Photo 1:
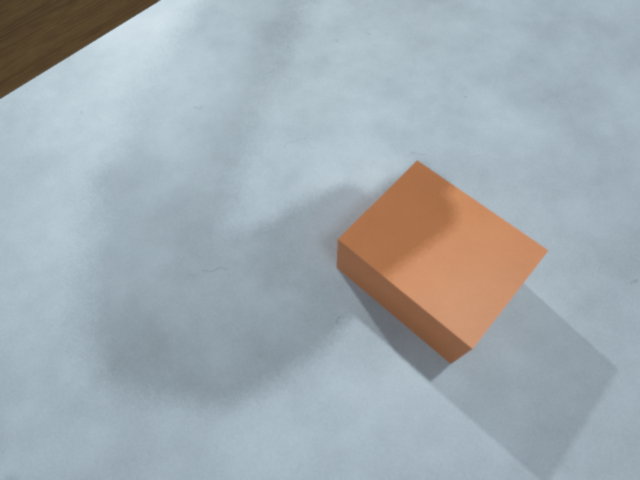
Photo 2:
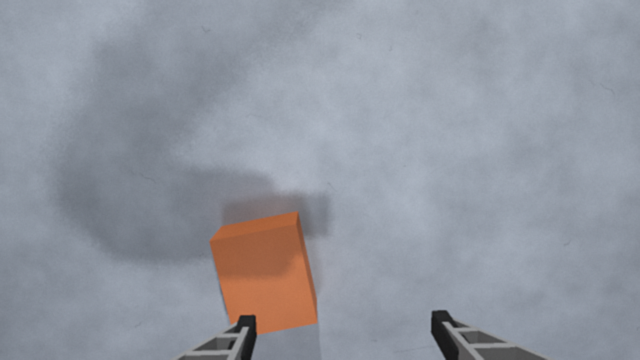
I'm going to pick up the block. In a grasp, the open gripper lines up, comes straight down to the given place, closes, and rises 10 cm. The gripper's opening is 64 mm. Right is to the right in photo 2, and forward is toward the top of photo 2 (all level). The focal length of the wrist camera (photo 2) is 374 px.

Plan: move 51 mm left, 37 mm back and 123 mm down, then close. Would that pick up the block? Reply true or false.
false

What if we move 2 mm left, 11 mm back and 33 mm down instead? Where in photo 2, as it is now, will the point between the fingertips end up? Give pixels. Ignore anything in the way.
(333, 307)
